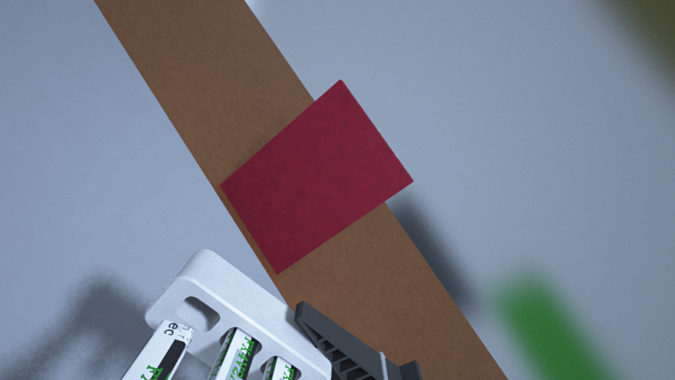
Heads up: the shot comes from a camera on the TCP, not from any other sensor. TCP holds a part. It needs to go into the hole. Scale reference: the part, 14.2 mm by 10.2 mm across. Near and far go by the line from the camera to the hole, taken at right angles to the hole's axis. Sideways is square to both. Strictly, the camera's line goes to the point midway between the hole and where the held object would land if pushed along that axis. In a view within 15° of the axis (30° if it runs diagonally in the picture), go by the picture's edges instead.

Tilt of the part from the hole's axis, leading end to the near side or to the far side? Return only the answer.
far side
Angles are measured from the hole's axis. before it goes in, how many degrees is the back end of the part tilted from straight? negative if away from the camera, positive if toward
+3°
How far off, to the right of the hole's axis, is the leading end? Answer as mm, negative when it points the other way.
-4
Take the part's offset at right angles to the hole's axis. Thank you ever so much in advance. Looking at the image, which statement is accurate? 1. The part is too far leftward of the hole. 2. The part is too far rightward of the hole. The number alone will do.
1
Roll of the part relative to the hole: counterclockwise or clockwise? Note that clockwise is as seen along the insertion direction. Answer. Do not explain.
counterclockwise
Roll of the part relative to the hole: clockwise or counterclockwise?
counterclockwise
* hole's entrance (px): (198,314)
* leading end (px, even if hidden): (176,332)
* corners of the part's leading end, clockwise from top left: (163,319), (193,328), (189,344), (159,336)
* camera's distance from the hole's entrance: 19.1 cm
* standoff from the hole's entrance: 14 mm
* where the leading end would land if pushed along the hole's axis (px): (190,310)
